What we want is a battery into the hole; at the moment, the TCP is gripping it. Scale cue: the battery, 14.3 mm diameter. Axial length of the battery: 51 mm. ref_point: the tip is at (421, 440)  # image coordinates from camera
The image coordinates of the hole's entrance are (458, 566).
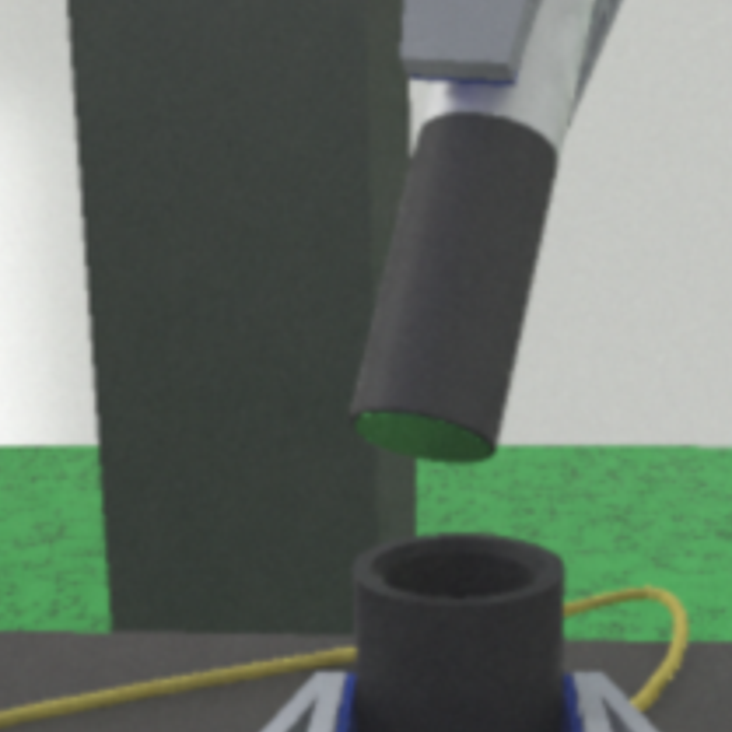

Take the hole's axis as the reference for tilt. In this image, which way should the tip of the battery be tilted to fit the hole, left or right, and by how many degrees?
Right, 13 degrees

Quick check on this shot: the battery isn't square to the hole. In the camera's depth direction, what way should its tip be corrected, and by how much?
Away from the camera, 33°

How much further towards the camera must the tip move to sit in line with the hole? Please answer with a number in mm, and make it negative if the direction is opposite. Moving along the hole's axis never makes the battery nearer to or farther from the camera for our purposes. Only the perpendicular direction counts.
-0.4

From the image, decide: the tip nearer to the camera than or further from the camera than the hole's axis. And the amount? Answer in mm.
0.4 mm nearer
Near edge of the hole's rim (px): (459, 593)
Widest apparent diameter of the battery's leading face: 150 px
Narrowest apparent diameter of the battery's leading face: 44 px
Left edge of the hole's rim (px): (382, 566)
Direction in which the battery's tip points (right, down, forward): [-0.22, 0.95, -0.22]
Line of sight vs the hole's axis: 70°
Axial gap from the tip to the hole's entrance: 12.9 mm
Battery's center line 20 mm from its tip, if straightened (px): (418, 225)
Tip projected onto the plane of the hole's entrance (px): (423, 568)
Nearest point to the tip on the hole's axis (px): (457, 438)
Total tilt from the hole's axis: 35°
